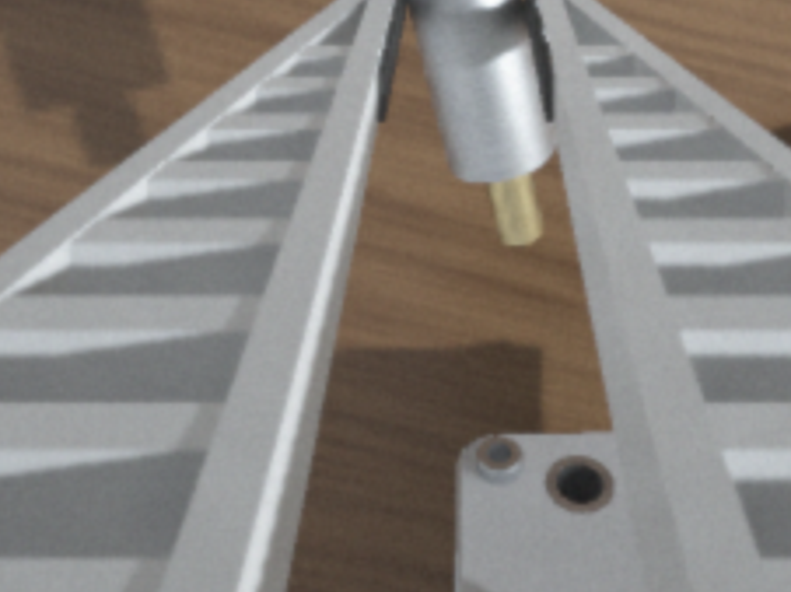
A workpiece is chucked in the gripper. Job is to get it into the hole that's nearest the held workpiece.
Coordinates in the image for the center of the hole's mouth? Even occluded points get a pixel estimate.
(579, 483)
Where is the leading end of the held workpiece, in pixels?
(522, 236)
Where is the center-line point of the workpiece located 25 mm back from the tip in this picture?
(473, 36)
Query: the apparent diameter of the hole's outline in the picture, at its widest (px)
49 px
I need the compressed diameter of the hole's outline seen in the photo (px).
40 px
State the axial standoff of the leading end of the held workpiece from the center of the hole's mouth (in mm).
35.9 mm
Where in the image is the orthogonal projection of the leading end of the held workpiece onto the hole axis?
(579, 222)
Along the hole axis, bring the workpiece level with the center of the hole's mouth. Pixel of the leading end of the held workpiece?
(526, 503)
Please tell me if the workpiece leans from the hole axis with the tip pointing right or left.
right
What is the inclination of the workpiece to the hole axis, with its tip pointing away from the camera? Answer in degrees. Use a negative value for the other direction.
2
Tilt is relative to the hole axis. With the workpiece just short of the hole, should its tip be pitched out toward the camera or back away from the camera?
Out toward the camera
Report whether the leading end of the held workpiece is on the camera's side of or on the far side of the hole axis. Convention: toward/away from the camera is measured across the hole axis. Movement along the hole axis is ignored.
camera's side
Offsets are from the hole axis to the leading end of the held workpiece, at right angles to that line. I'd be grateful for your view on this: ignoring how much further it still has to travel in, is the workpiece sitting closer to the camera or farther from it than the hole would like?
closer
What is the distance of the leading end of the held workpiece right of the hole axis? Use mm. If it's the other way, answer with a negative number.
-6.6
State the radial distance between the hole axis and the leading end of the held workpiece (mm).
7.3 mm
